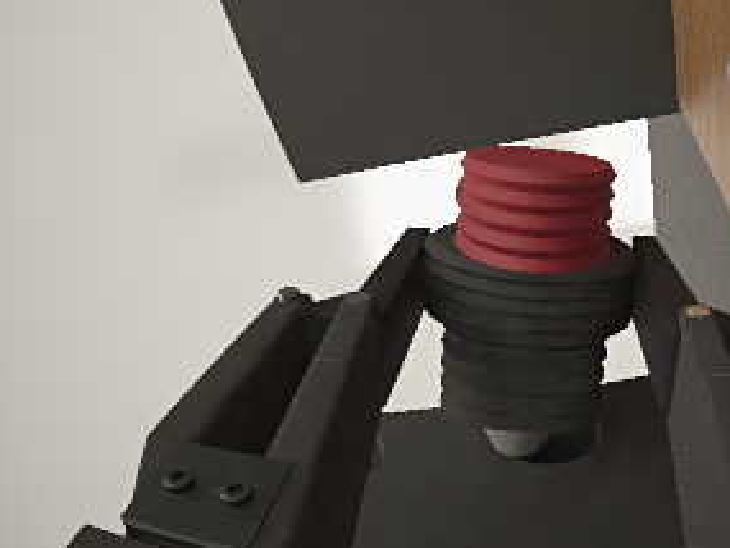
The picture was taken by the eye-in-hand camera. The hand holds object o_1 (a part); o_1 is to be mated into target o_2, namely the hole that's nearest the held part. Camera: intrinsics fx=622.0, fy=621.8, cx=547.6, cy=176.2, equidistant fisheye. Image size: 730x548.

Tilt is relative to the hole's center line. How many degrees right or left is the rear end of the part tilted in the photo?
15.8° right.
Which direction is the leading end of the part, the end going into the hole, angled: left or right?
left
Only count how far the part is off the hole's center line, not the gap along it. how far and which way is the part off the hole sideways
12.1 mm left
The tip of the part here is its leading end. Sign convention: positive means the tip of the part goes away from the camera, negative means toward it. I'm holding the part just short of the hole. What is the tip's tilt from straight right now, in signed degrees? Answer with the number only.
-2.9
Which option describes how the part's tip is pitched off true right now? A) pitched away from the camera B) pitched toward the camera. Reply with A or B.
B
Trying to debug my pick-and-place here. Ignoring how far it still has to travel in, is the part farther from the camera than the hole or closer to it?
Closer
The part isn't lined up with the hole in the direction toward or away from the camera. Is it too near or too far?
Too near
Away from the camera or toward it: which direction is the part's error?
Toward the camera.
